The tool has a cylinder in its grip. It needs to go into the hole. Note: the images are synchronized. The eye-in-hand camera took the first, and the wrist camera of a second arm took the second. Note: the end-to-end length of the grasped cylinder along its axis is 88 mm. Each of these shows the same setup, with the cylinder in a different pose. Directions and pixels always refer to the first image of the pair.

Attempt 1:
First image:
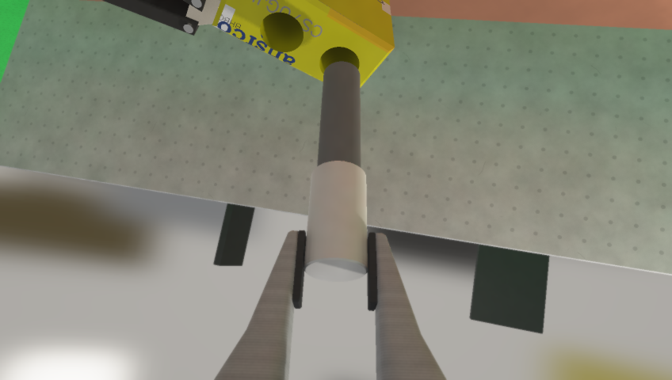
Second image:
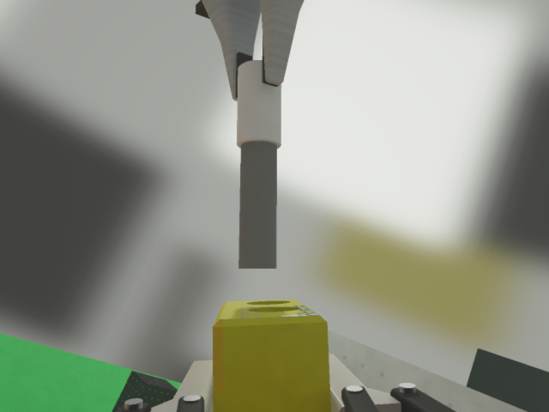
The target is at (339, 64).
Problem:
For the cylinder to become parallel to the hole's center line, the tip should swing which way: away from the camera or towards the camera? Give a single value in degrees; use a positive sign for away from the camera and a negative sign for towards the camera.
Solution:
2
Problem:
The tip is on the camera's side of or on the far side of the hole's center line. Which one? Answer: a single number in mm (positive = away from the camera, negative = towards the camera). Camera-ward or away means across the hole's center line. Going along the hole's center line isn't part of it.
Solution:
-4.4

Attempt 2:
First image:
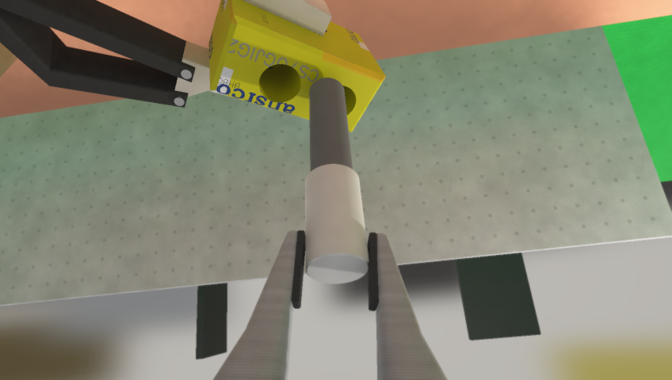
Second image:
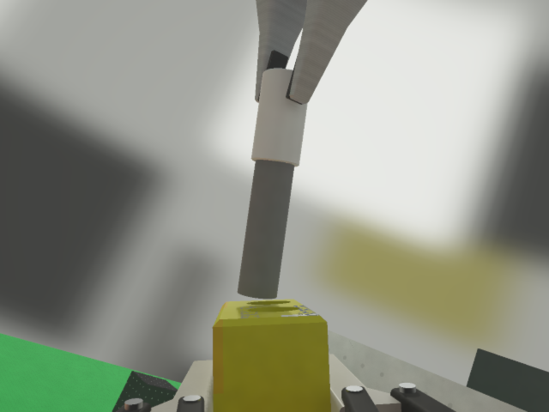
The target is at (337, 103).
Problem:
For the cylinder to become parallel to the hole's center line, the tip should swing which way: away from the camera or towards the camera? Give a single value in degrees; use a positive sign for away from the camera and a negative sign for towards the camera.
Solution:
1
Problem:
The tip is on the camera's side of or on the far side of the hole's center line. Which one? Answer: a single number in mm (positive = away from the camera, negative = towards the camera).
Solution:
-10.3

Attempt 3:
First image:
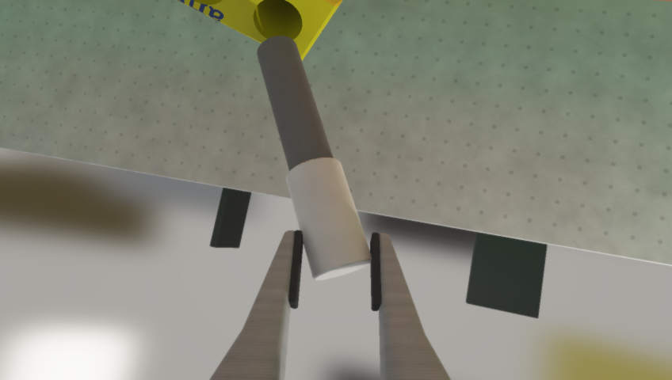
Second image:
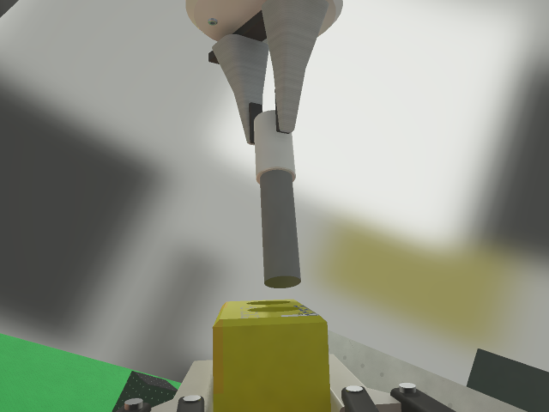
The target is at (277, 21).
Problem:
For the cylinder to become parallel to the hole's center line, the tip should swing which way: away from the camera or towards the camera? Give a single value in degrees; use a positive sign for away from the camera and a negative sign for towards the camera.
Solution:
6
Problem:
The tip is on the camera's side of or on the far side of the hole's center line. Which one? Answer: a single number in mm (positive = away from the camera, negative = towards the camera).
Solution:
7.2
